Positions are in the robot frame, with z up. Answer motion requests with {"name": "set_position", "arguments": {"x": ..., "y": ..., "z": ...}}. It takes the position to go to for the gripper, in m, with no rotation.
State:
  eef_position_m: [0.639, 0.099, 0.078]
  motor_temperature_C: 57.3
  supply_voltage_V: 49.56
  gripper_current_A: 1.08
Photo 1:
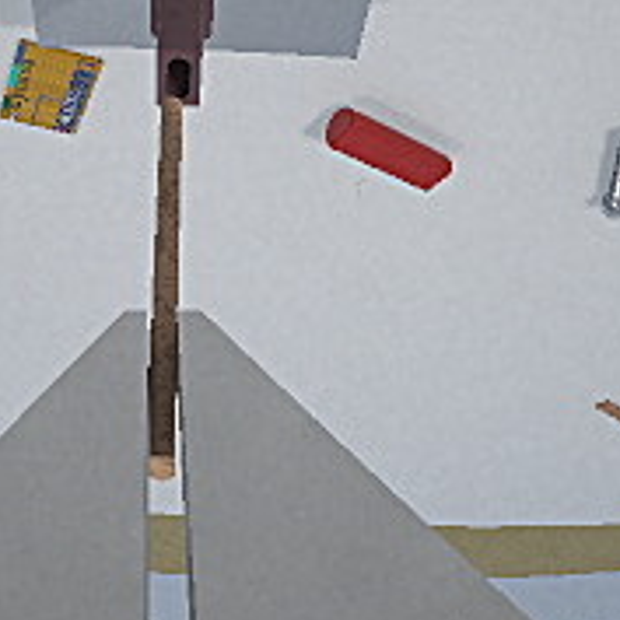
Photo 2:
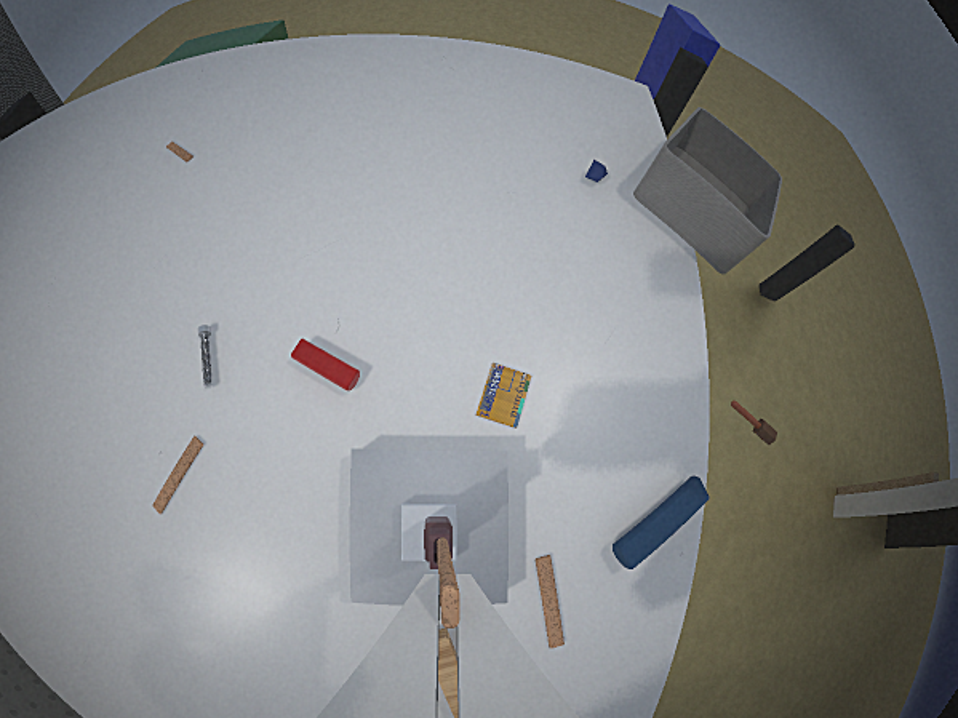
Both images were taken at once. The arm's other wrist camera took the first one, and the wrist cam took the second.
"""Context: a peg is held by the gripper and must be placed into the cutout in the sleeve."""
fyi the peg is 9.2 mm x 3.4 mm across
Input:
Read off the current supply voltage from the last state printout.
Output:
49.56 V

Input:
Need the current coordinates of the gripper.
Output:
[0.639, 0.099, 0.078]

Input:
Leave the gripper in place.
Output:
{"name": "set_position", "arguments": {"x": 0.639, "y": 0.099, "z": 0.078}}
